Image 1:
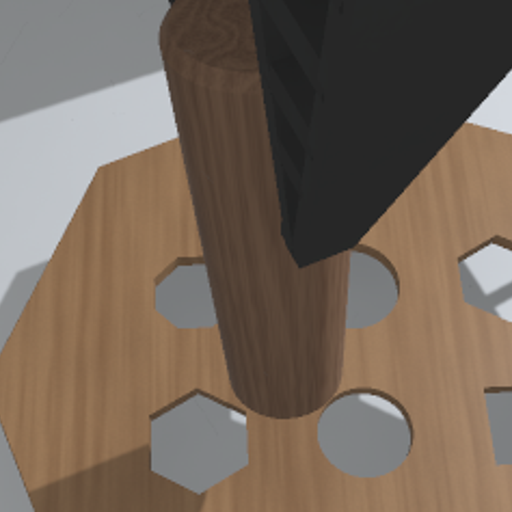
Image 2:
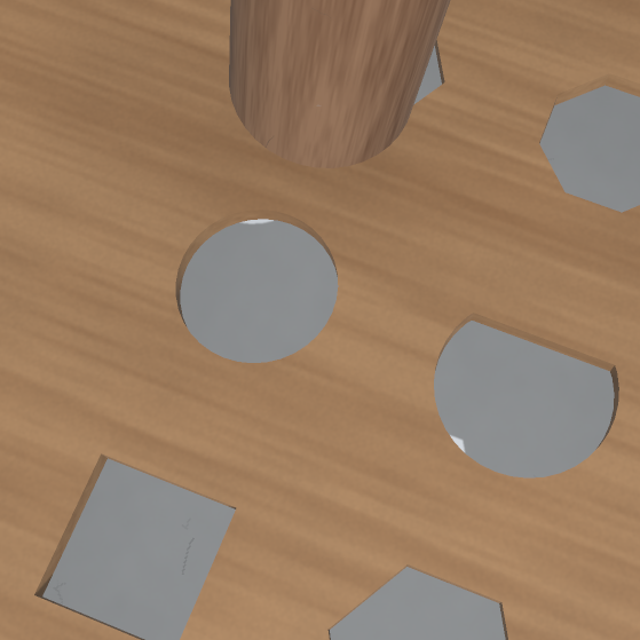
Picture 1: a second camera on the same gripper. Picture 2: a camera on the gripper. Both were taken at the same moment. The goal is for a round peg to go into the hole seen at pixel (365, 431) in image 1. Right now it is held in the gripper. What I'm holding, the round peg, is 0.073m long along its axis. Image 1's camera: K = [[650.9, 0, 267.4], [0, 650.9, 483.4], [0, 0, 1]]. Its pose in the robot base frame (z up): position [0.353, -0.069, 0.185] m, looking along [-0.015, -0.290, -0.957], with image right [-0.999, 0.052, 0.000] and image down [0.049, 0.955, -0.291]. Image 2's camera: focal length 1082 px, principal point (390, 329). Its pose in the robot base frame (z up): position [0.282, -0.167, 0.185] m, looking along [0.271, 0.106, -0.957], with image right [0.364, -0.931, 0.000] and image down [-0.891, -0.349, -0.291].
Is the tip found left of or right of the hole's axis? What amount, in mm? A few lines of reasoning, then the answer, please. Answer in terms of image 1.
Tip at (285, 373), hole at (365, 431)
Gap along the axis ≈ 27.0 mm
Pushed straight in, it lands at (282, 421)
Its miss has a component of 82.5 px left
Scale that way ≈ 3.93 px/mm
Offset = 82.5 / 3.93 = 21.0 mm
Answer: left, 21.0 mm
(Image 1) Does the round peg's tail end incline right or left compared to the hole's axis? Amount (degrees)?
left, 5 degrees
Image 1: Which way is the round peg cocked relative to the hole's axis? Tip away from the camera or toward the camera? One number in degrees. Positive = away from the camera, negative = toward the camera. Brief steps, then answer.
If it were straight, the round peg would be seen about 27° from end-on
It's seen about 34° from end-on
Its tail end leans 34 - 27 = 7° away from the camera, so its tip points toward the camera
Answer: -7
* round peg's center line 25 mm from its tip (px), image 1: (280, 294)
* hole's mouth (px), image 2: (256, 284)
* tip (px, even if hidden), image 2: (321, 88)
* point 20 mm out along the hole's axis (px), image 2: (239, 235)
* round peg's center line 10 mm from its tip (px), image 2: (329, 48)
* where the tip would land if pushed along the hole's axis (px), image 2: (332, 176)
